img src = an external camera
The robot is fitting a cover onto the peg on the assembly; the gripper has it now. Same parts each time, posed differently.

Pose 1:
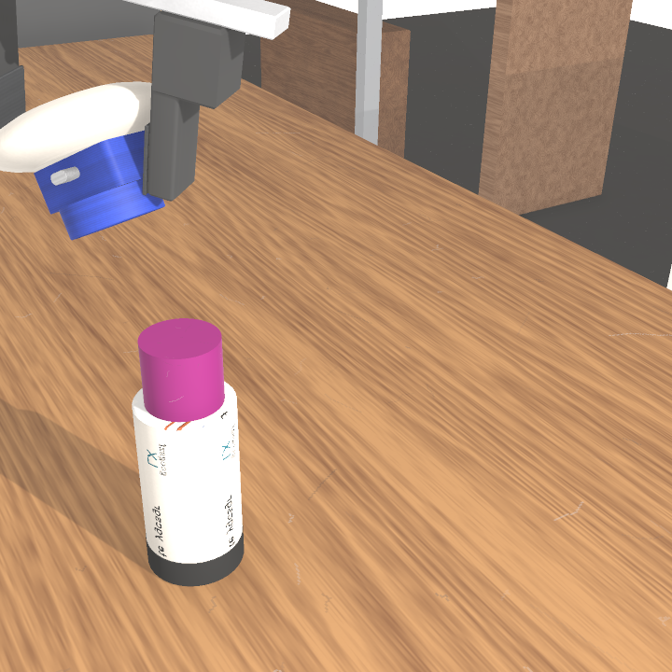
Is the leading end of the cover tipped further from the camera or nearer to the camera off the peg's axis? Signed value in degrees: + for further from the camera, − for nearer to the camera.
-23
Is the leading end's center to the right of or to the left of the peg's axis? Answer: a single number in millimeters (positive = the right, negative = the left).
-14.9
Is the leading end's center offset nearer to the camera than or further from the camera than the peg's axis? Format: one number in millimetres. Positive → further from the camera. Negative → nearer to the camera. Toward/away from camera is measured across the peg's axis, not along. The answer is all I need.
17.1
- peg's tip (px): (179, 338)
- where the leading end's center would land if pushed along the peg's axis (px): (128, 316)

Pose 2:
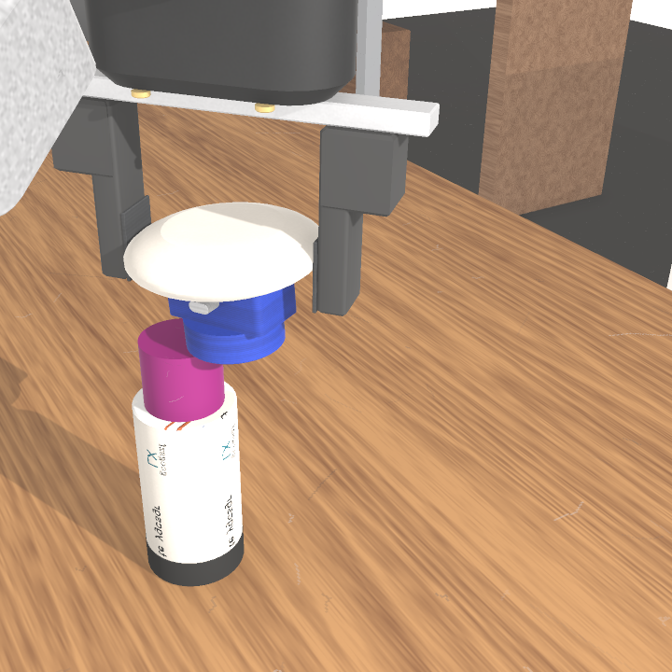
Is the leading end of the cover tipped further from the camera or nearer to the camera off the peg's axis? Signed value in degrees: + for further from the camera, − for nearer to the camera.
-1
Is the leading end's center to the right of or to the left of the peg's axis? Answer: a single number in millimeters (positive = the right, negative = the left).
16.8
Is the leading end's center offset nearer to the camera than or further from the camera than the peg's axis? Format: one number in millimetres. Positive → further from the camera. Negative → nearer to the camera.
-5.2
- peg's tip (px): (179, 338)
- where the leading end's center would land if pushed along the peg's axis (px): (236, 343)

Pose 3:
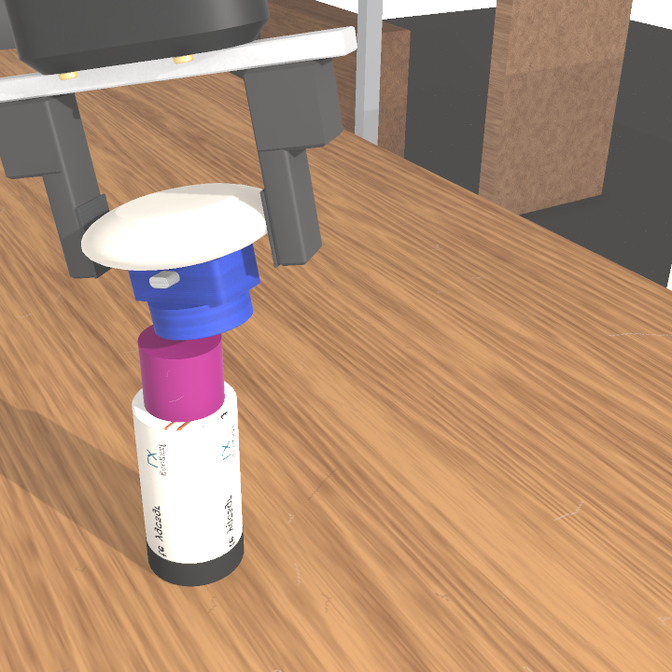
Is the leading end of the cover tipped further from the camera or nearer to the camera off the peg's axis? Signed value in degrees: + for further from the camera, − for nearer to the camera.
-9
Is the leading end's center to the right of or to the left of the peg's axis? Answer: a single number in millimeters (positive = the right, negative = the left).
7.6
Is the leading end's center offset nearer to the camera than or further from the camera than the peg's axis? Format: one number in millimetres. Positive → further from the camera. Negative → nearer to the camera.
-3.9
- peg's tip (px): (179, 338)
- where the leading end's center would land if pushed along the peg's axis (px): (205, 342)

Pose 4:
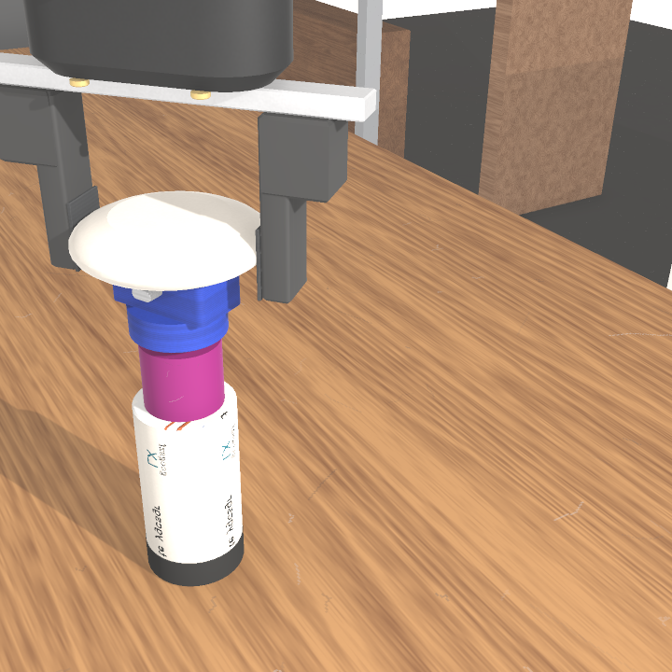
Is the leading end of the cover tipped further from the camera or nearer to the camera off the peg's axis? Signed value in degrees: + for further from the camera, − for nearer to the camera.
0
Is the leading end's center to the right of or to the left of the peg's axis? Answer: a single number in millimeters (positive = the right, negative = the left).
0.0
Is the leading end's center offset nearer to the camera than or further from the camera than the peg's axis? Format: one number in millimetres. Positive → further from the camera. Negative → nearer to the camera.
0.0
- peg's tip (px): (179, 338)
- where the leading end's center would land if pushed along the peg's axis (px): (179, 338)

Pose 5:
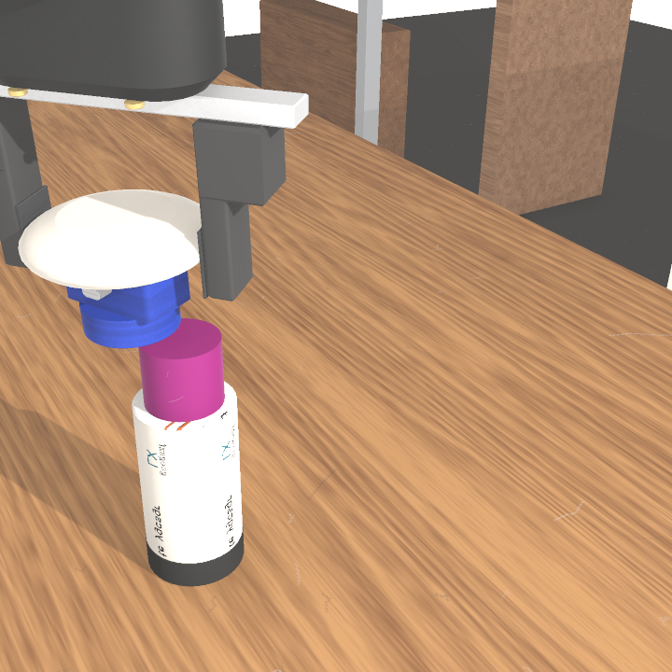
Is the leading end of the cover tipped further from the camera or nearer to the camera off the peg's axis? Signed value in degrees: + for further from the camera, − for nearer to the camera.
1
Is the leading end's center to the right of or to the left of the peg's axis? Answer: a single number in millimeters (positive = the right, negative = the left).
-13.8
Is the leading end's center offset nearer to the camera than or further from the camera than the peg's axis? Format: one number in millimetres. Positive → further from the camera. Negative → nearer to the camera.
10.4
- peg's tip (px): (179, 338)
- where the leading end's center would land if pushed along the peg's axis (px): (133, 325)

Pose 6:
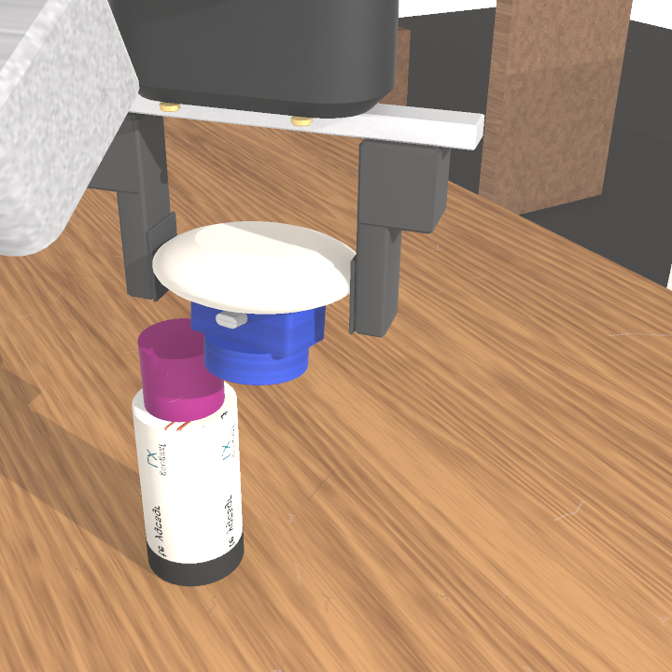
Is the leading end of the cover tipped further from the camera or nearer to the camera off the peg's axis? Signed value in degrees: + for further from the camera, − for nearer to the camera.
-6
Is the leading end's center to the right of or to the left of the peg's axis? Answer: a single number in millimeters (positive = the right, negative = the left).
22.0
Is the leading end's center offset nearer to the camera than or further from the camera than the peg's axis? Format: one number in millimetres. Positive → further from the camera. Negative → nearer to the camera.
-20.8
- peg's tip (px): (179, 338)
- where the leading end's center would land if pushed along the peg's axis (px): (256, 369)

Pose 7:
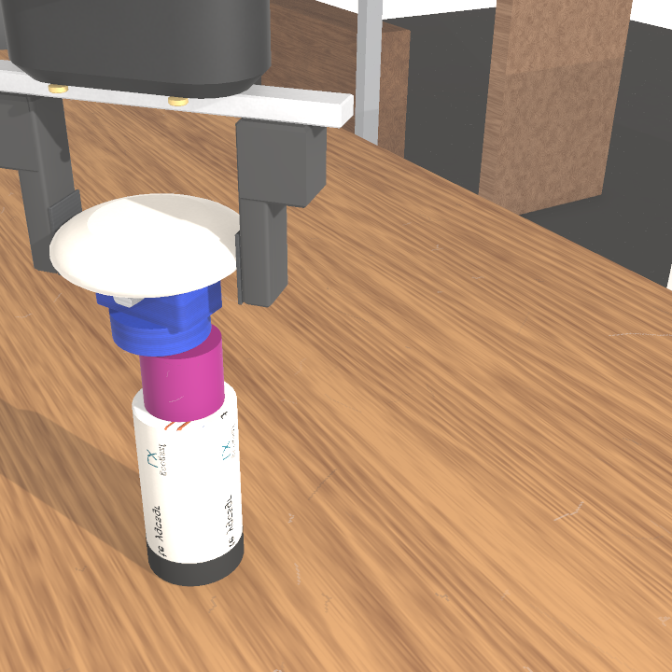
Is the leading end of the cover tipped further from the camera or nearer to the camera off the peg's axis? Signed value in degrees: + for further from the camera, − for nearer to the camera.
2
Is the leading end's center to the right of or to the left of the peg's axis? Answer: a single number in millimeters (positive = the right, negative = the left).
-5.1
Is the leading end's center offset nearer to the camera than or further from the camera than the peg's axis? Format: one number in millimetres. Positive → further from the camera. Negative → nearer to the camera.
2.3
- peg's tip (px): (179, 338)
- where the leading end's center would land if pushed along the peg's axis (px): (162, 335)

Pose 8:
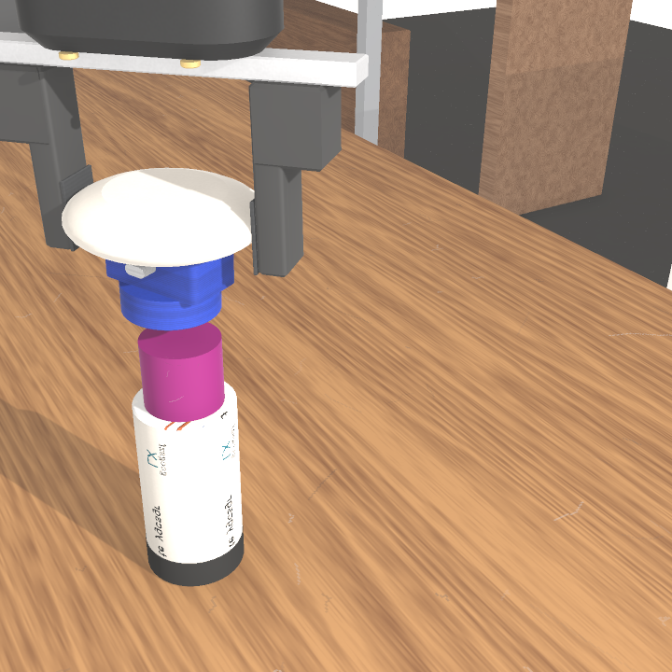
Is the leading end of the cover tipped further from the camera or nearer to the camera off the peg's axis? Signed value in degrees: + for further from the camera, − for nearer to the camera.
1
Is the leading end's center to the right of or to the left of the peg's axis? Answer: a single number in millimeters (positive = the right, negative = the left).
-1.7
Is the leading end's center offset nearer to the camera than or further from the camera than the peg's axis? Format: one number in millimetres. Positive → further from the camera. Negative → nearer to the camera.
1.4
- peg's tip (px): (179, 338)
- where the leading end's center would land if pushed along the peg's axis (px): (174, 336)
